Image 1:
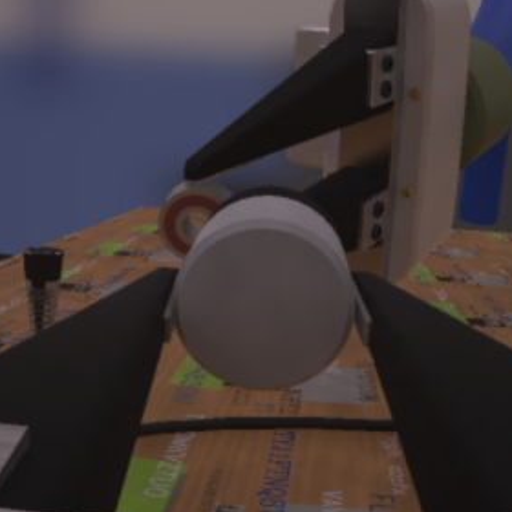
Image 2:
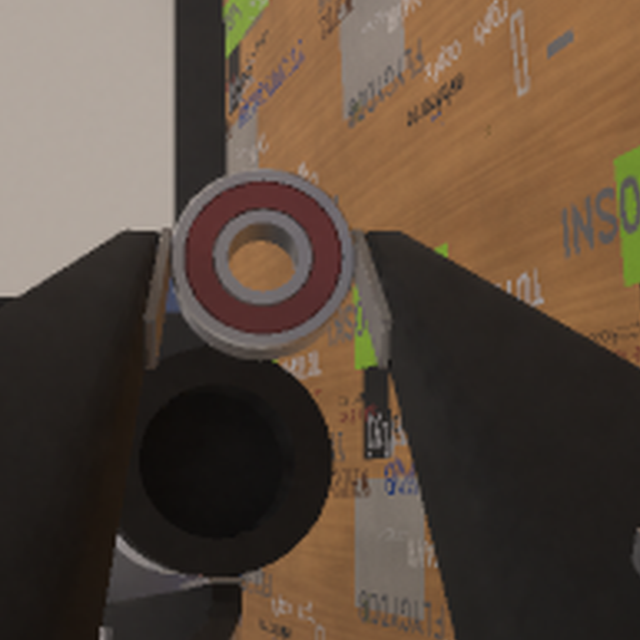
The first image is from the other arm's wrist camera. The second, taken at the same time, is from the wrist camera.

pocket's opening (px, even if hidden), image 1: (269, 258)
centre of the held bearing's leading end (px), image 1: (196, 226)
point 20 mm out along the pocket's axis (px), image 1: (272, 233)
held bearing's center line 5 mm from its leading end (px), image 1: (200, 218)
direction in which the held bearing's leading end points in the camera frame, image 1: [-0.15, 0.32, -0.94]
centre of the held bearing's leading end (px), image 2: (261, 273)
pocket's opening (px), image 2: (218, 460)
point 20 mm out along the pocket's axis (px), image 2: (249, 445)
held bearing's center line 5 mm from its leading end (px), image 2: (262, 263)
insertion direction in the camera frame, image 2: [-0.09, 0.38, 0.92]
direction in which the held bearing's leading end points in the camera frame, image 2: [0.08, 0.37, 0.93]
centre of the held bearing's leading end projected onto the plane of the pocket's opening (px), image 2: (222, 319)
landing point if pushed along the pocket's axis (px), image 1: (179, 255)

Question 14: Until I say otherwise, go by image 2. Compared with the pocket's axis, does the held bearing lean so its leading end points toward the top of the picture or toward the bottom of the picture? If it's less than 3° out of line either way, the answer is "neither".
neither

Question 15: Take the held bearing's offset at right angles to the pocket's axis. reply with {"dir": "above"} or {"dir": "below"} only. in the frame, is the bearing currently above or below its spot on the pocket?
{"dir": "above"}

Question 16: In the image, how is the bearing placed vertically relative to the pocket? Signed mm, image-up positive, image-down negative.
+17.2 mm

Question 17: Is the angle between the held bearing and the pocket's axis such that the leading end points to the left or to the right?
right

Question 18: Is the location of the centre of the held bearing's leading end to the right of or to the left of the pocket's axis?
right

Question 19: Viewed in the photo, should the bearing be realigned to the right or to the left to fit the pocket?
Left
